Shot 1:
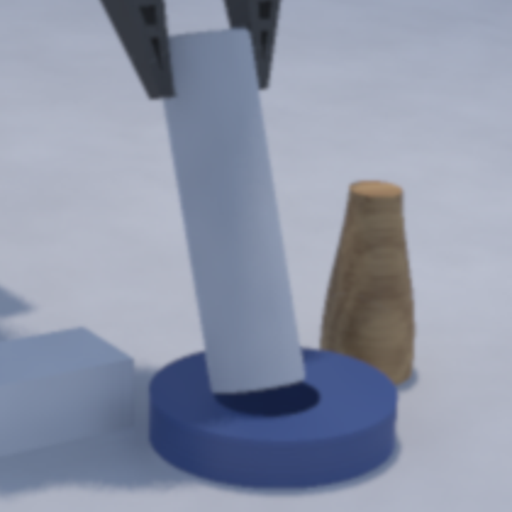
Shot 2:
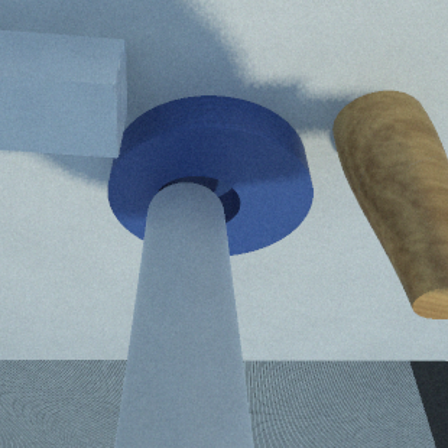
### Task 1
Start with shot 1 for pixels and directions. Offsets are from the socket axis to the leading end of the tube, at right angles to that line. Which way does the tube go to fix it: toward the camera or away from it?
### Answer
Away from the camera, 3.0 mm.
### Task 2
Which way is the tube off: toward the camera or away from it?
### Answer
Toward the camera, 3.0 mm.
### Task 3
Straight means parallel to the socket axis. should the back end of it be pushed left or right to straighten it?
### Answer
right
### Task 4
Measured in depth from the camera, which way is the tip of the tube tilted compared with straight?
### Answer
Toward the camera
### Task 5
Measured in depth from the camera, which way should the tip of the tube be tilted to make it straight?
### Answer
Away from the camera
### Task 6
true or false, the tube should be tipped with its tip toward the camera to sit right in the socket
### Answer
false
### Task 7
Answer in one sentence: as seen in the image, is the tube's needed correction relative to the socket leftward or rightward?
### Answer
Its needed correction is rightward.
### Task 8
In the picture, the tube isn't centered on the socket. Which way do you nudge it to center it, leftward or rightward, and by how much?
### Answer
Rightward, 2.8 mm
